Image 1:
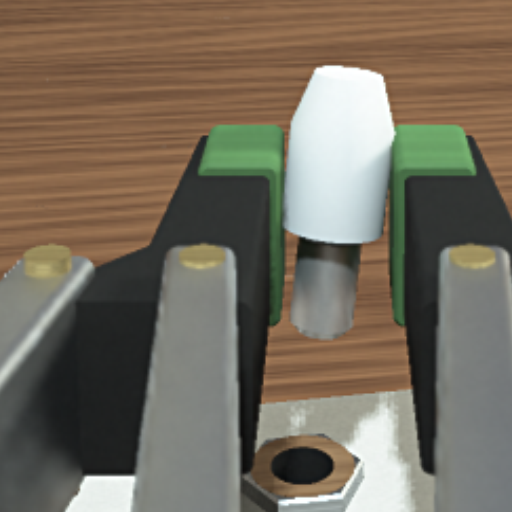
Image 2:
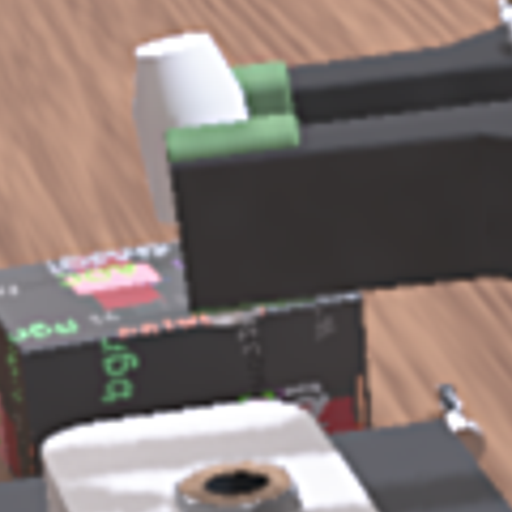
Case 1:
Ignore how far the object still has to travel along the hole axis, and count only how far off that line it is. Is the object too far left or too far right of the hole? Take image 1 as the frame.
right
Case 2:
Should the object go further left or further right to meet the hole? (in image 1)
left
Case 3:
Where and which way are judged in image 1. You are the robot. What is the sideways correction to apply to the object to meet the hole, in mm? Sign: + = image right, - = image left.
-2.5 mm
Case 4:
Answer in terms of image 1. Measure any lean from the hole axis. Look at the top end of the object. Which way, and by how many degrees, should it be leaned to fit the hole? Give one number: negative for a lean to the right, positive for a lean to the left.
+6°
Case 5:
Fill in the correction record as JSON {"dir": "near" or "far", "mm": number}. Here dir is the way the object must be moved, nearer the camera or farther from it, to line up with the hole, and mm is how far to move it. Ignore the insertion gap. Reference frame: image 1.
{"dir": "far", "mm": 1.8}
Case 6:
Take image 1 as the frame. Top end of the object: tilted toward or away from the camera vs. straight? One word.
away
